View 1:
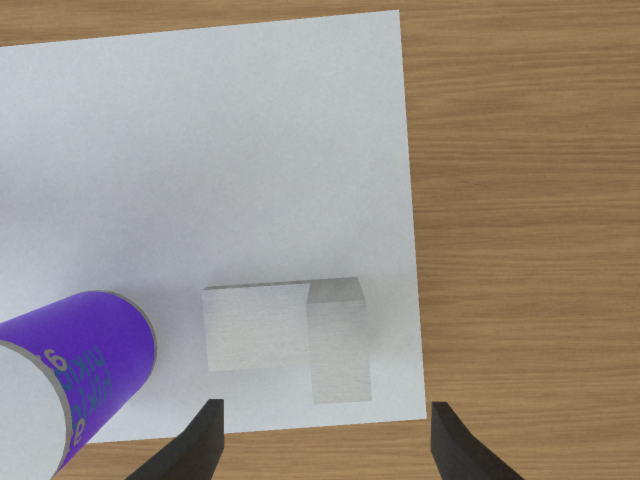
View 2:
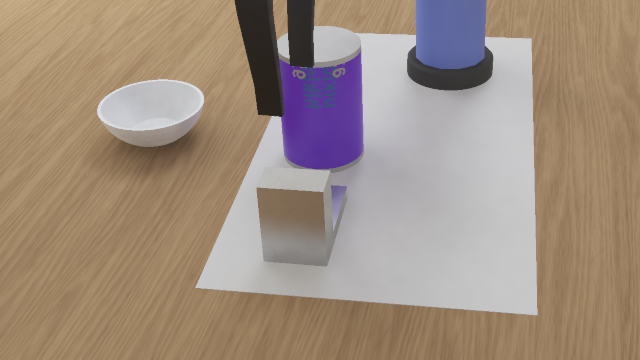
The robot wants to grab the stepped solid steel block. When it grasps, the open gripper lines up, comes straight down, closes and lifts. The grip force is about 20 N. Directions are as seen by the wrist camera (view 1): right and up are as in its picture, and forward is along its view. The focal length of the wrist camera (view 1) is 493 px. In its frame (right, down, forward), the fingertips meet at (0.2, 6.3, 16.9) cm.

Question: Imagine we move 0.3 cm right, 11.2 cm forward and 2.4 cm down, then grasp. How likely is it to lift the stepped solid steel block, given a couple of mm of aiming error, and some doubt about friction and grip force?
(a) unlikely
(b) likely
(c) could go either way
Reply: c

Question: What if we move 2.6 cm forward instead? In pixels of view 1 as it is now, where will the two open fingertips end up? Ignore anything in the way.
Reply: (236, 399) and (416, 401)

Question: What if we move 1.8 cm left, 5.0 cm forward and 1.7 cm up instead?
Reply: (205, 342) and (364, 344)

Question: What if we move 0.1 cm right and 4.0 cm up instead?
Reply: (226, 306) and (433, 308)

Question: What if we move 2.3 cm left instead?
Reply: (158, 423) and (365, 426)

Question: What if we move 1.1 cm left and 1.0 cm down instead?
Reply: (191, 451) and (398, 454)

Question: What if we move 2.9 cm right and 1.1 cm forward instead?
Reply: (308, 412) and (503, 415)

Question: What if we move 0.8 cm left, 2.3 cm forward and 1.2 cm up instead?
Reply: (214, 370) and (396, 372)
